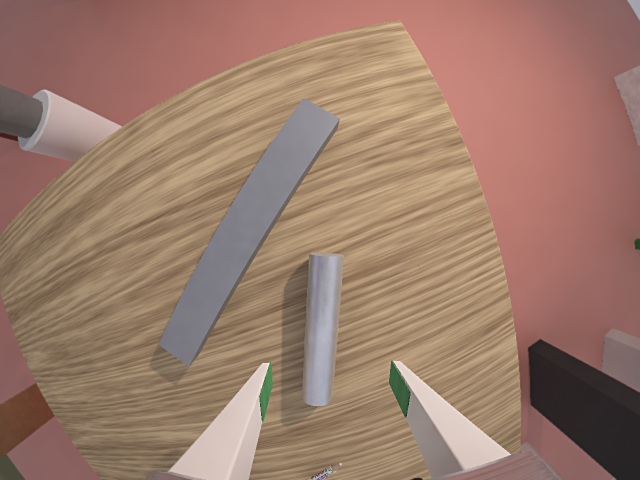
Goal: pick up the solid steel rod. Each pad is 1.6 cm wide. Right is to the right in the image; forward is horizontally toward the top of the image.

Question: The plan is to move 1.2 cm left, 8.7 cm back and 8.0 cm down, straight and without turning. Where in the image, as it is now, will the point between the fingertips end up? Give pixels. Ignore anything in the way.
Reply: (313, 409)

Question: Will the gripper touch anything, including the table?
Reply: No
